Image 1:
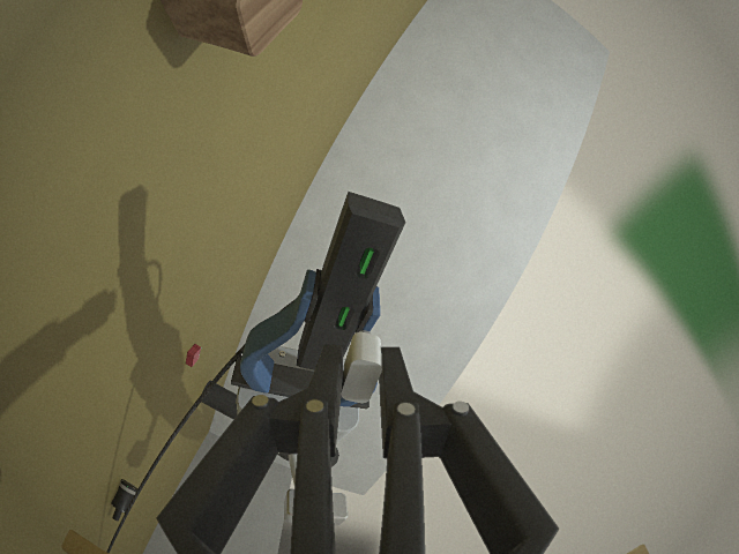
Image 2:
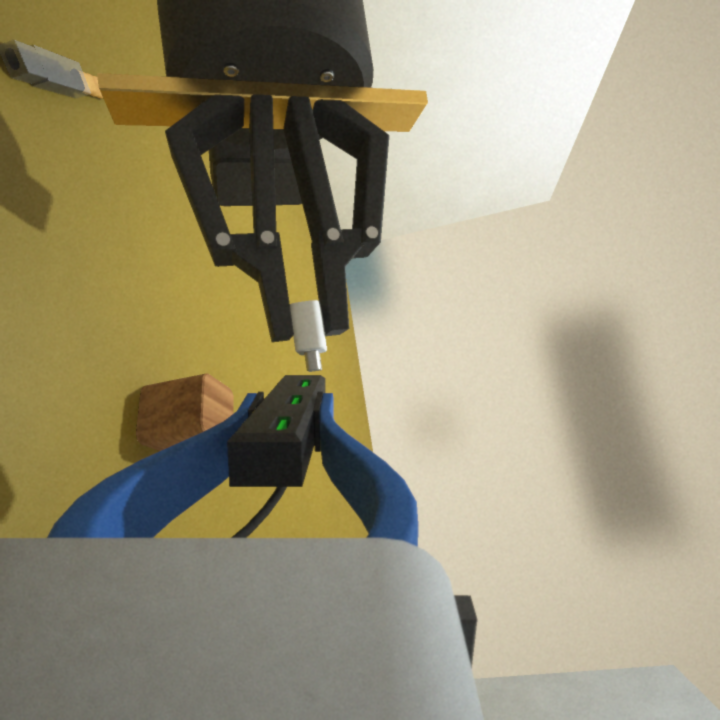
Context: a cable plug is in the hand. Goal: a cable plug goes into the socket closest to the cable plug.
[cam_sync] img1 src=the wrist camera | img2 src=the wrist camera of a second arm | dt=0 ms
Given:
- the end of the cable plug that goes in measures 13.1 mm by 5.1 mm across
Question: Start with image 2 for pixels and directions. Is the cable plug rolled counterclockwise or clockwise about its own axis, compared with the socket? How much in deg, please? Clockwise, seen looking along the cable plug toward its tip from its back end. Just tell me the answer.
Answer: 3 degrees counterclockwise
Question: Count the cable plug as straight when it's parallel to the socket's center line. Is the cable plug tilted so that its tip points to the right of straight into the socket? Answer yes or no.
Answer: yes
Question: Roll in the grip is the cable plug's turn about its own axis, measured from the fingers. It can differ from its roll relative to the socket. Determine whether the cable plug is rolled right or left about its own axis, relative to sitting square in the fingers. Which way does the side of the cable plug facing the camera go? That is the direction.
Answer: left
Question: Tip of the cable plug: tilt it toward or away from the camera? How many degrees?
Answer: Away, 13°
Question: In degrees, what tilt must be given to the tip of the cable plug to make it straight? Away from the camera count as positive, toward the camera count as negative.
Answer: +13°
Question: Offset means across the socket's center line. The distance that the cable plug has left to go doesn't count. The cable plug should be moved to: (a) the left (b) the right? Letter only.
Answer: a
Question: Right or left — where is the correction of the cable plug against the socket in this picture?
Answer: Left
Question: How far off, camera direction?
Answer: 2.1 mm too close to the camera.
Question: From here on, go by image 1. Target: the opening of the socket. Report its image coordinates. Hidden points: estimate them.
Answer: x=344, y=318
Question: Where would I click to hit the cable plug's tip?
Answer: x=361, y=343
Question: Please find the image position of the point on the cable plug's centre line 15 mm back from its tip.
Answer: x=361, y=365
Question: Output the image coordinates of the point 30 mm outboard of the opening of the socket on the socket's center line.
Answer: x=345, y=375
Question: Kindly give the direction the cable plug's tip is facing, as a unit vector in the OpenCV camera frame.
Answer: [-0.01, -0.35, 0.94]
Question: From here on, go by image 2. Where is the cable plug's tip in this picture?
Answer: x=314, y=370
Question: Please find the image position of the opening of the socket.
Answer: x=294, y=399
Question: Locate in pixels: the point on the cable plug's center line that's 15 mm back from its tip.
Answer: x=309, y=331
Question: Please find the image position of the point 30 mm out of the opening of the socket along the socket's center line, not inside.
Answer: x=292, y=320
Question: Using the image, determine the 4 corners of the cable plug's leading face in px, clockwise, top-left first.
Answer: x=306, y=371, x=320, y=368, x=322, y=370, x=309, y=372
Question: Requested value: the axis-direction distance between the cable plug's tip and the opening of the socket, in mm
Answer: 11.4
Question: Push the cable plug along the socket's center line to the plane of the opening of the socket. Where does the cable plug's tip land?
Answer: x=315, y=400
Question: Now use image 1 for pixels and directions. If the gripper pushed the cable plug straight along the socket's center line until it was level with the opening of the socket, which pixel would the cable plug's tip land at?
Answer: x=360, y=324
